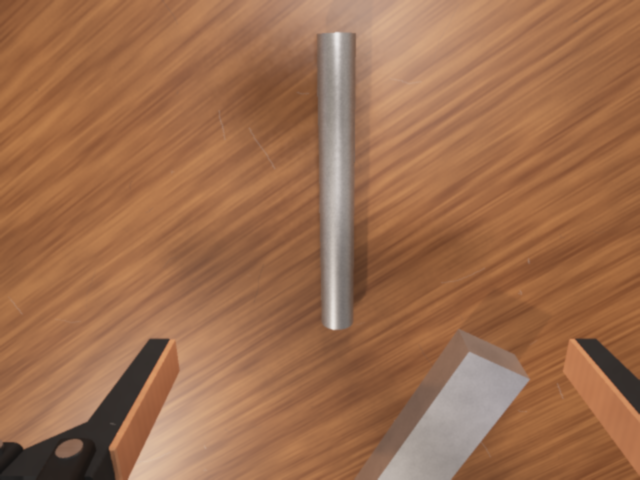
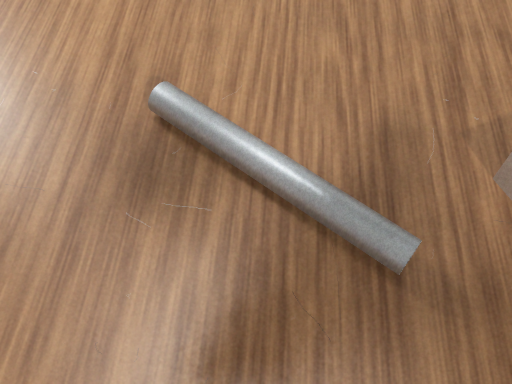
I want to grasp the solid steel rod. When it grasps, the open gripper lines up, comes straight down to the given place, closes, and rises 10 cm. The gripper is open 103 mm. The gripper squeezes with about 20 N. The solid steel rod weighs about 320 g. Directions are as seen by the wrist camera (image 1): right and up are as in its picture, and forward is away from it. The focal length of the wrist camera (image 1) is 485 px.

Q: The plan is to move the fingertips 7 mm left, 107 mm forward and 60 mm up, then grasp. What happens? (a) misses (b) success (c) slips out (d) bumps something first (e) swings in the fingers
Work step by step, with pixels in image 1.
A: Open fingertips: (228, 181) and (439, 179)
Their height above the table: 25 mm
Way in: clear.
Between the pads: nothing. They close 7 mm short of it.
Answer: a

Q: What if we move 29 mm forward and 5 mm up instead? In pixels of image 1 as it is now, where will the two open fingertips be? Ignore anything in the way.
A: (203, 319) and (520, 318)

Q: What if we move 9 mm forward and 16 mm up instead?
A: (187, 291) and (549, 290)
